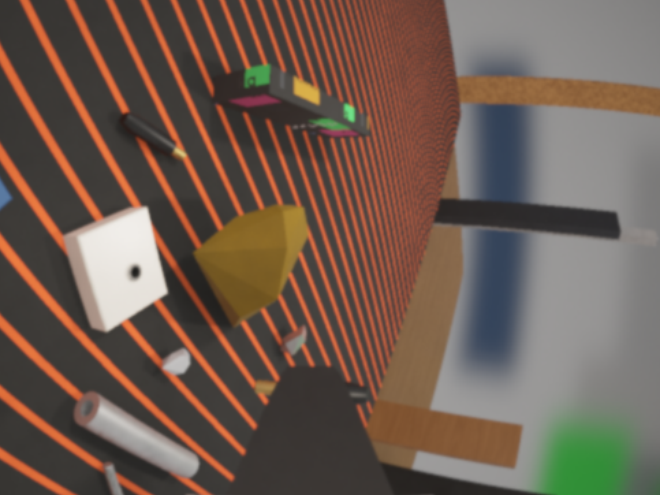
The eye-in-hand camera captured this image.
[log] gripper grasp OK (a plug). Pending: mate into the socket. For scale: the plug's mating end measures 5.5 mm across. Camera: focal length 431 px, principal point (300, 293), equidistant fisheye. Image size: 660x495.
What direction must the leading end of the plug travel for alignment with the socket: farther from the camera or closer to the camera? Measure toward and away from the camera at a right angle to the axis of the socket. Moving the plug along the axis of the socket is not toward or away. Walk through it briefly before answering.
Tip at (256, 386), socket at (135, 272)
Gap along the axis ≈ 67.2 mm
Pushed straight in, it lands at (146, 355)
Its miss has a component of 27.4 px farther from the camera
Scale that way ≈ 1.51 px/mm
Offset = 27.4 / 1.51 = 18.1 mm
=> closer

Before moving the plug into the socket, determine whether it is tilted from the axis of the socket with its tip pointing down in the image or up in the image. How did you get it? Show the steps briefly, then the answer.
Tip at (256, 386)
30 mm back along its center line: (327, 392)
If it were straight, that would be at (321, 402)
The difference has a component of 9.6 px up in the image
At about 2.58 px/mm, that's 9.6 / 2.58 = 3.7 mm
Its rear end leans asin(3.7 / 30) = 7° that way, so its tip points down in the image
=> down

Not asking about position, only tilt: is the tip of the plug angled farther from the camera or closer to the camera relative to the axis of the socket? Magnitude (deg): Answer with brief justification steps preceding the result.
Tip at (256, 386)
30 mm back along its center line: (327, 392)
If it were straight, that would be at (321, 402)
The difference has a component of 5.0 px farther from the camera
At about 1.04 px/mm, that's 5.0 / 1.04 = 4.8 mm
Its rear end leans asin(4.8 / 30) = 9° that way, so its tip points closer to the camera
=> 9 deg closer
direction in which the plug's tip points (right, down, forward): [-0.95, -0.01, 0.31]
